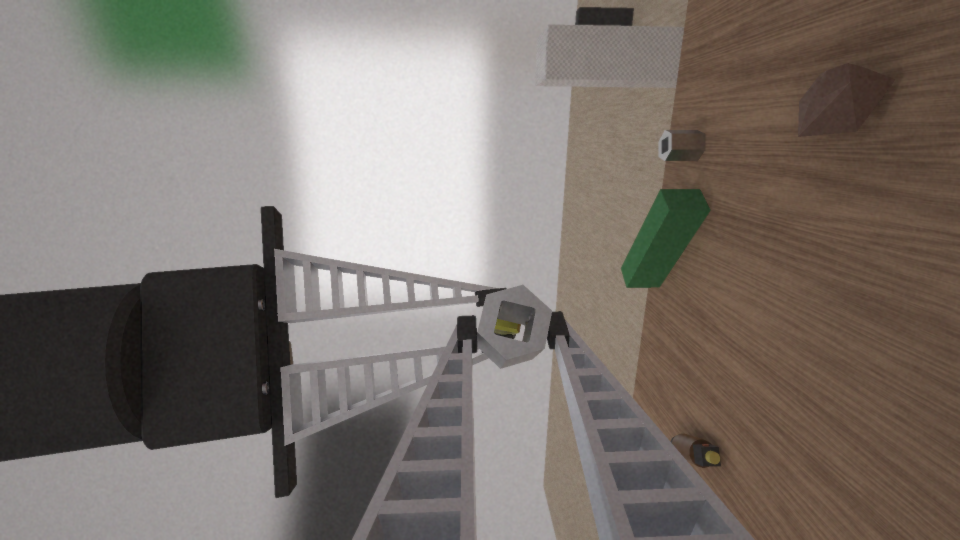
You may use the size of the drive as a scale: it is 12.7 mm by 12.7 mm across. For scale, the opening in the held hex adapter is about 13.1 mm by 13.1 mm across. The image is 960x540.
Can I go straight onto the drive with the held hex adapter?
Not yet. Swing the held hex adapter's rear end 8 degrees down in the image, pivoting on its leading end. Roll it 3 degrees counterclockwise, as seen from its rear end. Move the held hex adapter 1.8 mm right and 9.1 mm up in the image. Then slide it straight on.

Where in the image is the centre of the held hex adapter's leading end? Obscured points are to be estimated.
[507, 336]

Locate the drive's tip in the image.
[508, 317]

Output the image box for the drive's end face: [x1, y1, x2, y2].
[495, 303, 521, 330]

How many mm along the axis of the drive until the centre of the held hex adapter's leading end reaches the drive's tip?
Unclear when looking along the axis: probably 1 to 21 mm. A look from the side would help.

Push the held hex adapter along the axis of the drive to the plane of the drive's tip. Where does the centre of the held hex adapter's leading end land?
[505, 337]
